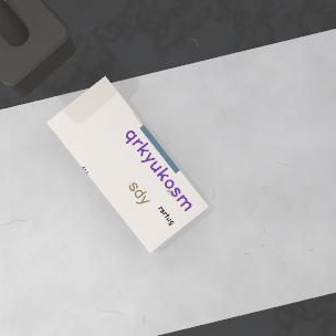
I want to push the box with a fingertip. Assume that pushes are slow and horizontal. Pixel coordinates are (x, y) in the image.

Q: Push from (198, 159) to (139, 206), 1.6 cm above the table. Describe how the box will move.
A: It slides, and turns clockwise by about 40° (seen from above).
